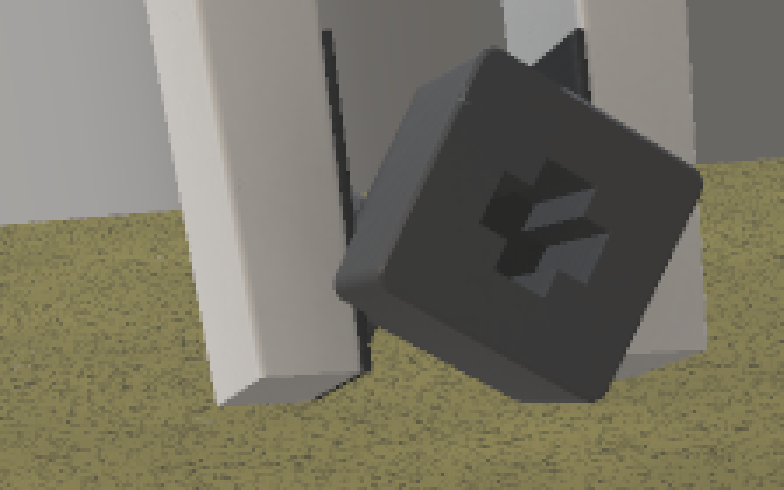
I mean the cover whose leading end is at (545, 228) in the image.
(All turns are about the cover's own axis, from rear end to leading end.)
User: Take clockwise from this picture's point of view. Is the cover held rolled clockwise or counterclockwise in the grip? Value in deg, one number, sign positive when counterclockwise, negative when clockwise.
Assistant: -31
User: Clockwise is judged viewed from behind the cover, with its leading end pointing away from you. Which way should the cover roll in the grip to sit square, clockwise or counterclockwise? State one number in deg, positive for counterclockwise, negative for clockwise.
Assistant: -31
